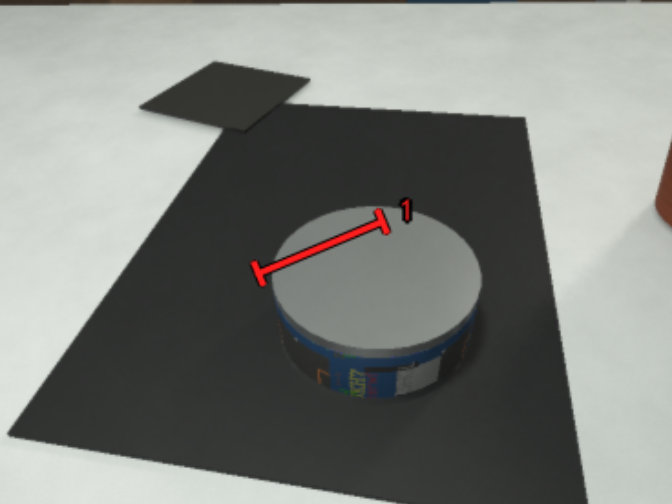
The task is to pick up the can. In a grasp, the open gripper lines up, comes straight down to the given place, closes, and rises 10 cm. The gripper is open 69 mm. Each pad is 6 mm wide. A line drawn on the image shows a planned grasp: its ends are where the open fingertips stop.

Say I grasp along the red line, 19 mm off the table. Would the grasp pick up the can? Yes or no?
No
